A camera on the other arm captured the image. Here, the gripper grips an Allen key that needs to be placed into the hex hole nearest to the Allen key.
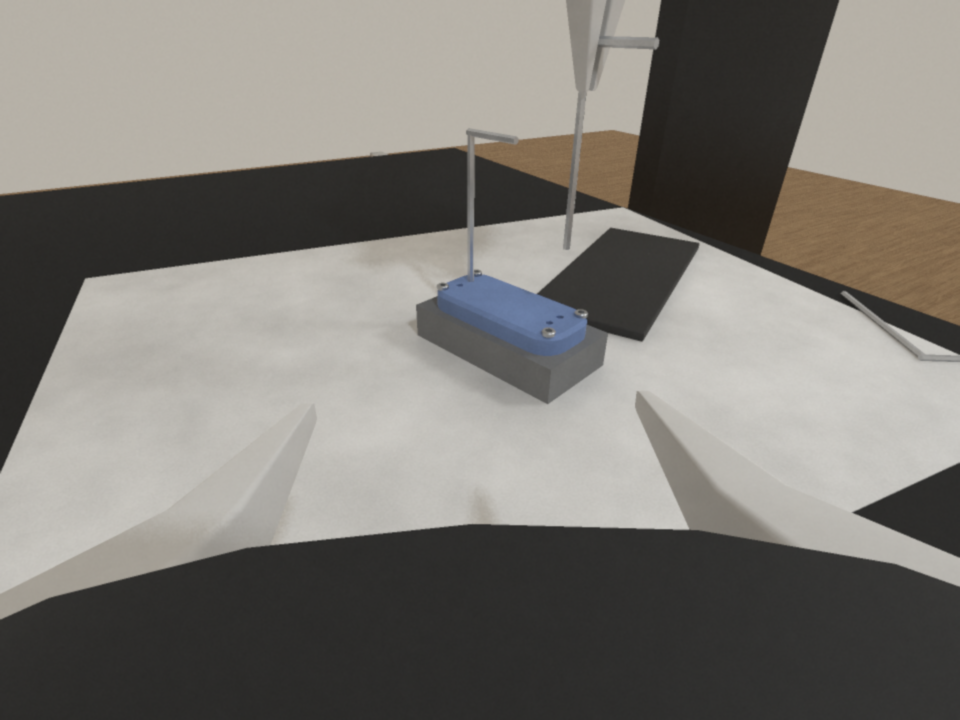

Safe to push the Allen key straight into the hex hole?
Yes. It's lined up and straight, so push it straight in.
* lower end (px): (566, 248)
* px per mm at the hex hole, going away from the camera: 1.0
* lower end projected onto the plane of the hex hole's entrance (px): (559, 317)
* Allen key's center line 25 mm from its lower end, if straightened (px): (572, 189)
